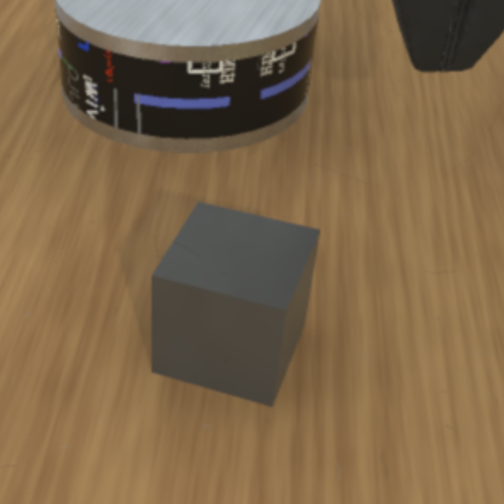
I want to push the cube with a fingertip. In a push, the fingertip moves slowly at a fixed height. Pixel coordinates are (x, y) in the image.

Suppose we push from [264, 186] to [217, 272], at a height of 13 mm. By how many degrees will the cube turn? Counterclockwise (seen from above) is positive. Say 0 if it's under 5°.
24
